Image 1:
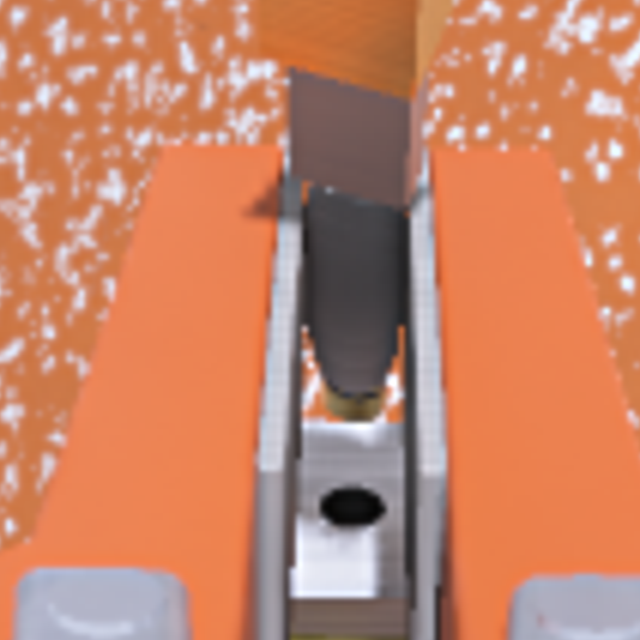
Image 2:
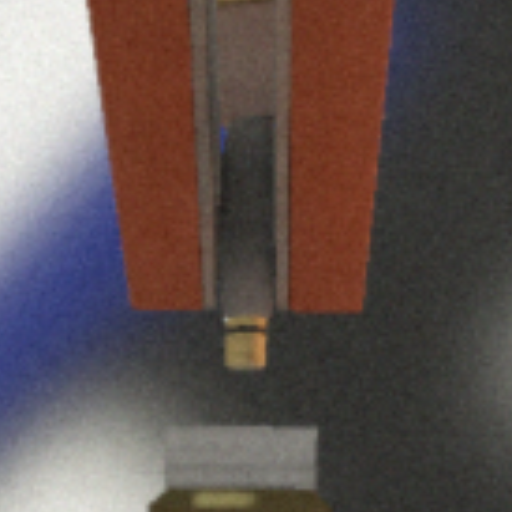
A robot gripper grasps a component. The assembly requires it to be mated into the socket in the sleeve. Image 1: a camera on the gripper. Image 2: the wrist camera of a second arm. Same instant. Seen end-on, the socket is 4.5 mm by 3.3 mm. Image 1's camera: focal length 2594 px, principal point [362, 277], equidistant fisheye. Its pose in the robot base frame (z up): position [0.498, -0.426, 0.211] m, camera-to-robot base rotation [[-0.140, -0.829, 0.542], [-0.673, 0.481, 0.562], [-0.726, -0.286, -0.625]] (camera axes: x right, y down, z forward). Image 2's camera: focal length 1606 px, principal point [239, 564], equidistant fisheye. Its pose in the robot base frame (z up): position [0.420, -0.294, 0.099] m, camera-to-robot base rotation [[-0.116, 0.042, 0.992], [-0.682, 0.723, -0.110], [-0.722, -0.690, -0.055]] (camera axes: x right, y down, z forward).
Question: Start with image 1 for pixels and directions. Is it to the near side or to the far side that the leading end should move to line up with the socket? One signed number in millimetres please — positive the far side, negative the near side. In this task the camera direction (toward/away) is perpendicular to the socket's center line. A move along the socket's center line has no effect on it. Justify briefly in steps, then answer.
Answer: Image 1: leading end at [352, 403], socket at [352, 507]
Image 2: leading end at [245, 365], socket at [243, 435]
Let g be the gap along the axis, d the offset away from image 1's camera, and s the offset to the right in image 1
s ≈ 0.0 mm
In image 1 it looks 6.8 mm out along the axis: 0.47 g + 0.88 d = 6.8
In image 2 it looks 7.2 mm out along the axis: 0.99 g - 0.12 d = 7.2
Solving: g = 7.7 mm, d = 3.6 mm
So: -3.6
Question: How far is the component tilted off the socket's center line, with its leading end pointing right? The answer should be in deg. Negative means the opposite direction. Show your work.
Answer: Leading end at [352, 403]
30 mm back along its center line: [357, 133]
If it were straight, that would be at [354, 127]
The difference has a component of 2.8 px right
At about 18.15 px/mm, that's 2.8 / 18.15 = 0.2 mm
Its rear end leans asin(0.2 / 30) = 0° that way
So: 0
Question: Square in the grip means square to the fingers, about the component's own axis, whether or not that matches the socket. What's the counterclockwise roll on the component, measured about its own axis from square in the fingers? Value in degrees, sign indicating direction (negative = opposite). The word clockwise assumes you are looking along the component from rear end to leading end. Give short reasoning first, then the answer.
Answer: Across its leading end, its midline runs from [322, 393] to [383, 412]
Square in the fingers, that would run from [320, 402] to [385, 403]
So it's rolled about 18° clockwise
So: -18
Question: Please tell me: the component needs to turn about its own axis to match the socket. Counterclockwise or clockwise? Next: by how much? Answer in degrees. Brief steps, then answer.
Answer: Across its leading end, its midline runs from [322, 393] to [383, 412]
Matched to the socket, that would run from [320, 402] to [385, 403]
So it's rolled about 18° clockwise
So: Counterclockwise, 18°
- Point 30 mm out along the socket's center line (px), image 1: [353, 258]
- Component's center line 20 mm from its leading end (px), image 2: [249, 178]
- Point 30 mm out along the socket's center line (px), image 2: [248, 148]
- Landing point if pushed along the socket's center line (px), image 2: [244, 439]
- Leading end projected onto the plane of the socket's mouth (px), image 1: [352, 460]
